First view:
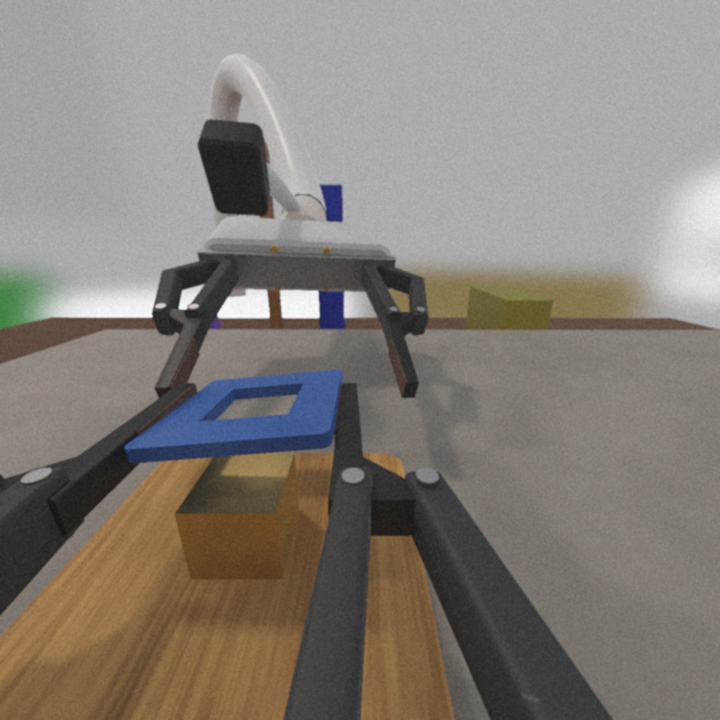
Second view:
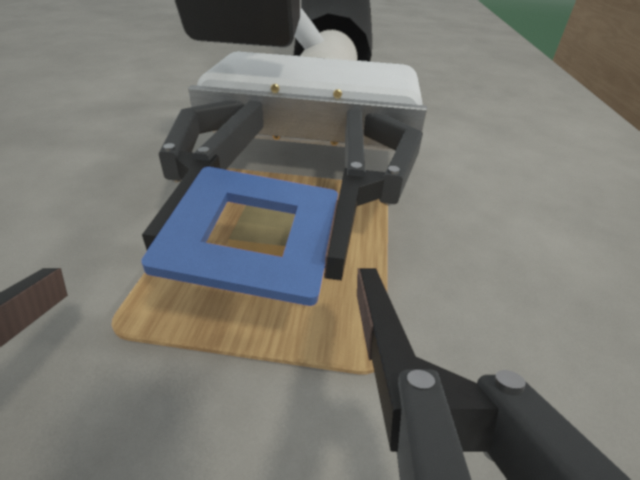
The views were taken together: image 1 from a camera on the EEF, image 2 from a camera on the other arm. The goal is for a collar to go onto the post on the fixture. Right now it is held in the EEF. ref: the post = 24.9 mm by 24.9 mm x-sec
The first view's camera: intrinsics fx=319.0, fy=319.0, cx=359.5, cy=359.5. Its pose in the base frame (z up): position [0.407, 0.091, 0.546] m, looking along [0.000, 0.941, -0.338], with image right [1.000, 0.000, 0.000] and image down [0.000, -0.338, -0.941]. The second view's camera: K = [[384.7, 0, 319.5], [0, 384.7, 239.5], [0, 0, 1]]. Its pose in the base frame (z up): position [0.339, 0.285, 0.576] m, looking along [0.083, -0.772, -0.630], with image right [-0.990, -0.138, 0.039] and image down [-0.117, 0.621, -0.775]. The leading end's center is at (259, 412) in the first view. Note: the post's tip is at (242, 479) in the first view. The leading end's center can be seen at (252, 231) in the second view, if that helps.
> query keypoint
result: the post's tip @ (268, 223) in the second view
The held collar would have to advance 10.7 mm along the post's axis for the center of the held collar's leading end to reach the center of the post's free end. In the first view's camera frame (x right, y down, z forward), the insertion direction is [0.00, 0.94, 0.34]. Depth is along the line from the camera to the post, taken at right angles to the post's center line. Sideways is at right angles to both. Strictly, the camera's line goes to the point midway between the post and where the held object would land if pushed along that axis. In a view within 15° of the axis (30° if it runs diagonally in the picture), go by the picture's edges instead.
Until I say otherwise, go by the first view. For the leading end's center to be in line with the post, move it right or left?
Left
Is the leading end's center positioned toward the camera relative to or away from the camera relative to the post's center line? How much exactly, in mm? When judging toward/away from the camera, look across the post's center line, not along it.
Away, 17.9 mm
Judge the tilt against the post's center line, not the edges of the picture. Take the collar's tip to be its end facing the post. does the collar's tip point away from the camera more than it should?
no
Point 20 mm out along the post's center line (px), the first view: (232, 417)
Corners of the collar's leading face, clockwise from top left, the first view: (124, 465), (215, 390), (343, 379), (331, 448)
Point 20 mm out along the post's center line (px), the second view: (266, 179)
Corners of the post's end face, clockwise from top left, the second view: (247, 203), (304, 209), (293, 247), (228, 239)
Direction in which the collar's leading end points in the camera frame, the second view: [-0.12, 0.71, 0.69]
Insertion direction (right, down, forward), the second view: [-0.04, 0.78, 0.63]
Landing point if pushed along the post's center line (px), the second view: (254, 255)
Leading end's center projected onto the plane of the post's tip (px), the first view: (262, 439)
